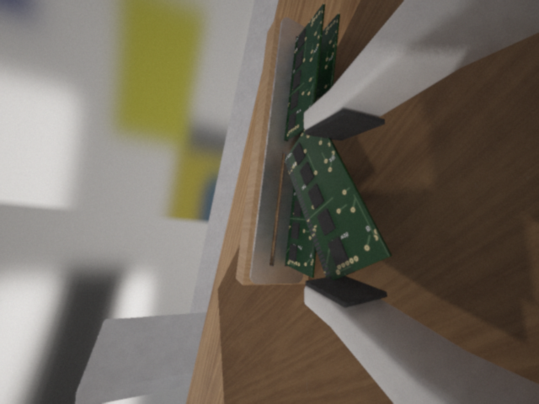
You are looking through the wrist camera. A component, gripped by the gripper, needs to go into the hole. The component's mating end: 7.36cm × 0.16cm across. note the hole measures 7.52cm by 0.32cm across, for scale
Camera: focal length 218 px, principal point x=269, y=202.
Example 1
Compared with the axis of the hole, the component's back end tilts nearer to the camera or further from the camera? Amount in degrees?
Further, 2 degrees

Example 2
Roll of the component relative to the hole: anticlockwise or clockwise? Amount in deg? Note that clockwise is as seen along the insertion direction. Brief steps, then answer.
Across its leading end, its midline runs from x=286, y=162 to x=327, y=279
Matched to the hole, that would run from x=292, y=163 to x=319, y=280
So it's rolled about 7° anticlockwise
=> Anticlockwise, 7 degrees

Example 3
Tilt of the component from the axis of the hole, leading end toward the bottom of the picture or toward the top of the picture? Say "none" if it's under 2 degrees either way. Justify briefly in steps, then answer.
Leading end at x=303, y=212
30 mm back along its center line: x=340, y=177
If it were straight, that would be at x=345, y=213
The difference has a component of 36.9 px toward the top of the picture
At about 2.38 px/mm, that's 36.9 / 2.38 = 15.5 mm
Its back end leans asin(15.5 / 30) = 31° that way, so its leading end points toward the bottom of the picture
=> Down
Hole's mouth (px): x=278, y=208
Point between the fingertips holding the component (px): x=323, y=207
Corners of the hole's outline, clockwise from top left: x=282, y=151, x=286, y=152, x=273, y=266, x=269, y=266
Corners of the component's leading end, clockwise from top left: x=284, y=161, x=287, y=162, x=328, y=279, x=326, y=279
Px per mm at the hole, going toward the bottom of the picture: 1.5
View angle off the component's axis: 46 degrees
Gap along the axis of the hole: 29.4 mm
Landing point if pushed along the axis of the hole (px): x=278, y=211
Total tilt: 31 degrees
